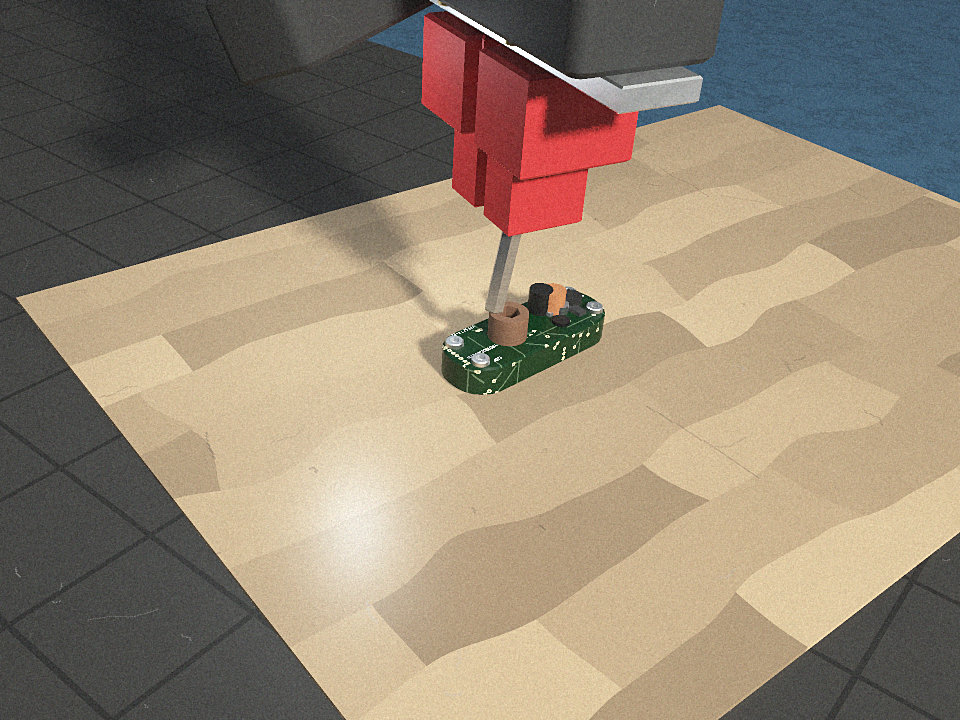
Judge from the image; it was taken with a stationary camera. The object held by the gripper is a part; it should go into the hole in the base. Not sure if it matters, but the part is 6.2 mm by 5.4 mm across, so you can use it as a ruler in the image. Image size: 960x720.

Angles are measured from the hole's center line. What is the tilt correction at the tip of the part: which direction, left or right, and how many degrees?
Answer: Right, 8°

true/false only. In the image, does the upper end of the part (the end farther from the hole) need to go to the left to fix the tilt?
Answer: true

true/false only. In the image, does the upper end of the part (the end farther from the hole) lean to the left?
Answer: false

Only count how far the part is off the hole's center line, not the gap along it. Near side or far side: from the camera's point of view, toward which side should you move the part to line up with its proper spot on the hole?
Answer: Far side

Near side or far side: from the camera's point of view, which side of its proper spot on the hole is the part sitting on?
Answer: Near side

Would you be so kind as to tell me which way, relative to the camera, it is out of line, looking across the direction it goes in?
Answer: Toward the camera

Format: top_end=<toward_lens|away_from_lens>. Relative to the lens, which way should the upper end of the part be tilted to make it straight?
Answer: top_end=toward_lens

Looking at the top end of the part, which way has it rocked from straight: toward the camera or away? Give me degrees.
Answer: Away from the camera, 5°

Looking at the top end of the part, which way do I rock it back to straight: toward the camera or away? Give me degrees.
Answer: Toward the camera, 5°

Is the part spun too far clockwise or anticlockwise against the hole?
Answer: clockwise

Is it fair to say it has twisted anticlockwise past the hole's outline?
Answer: No

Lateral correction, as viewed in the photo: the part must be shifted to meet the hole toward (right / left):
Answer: Right
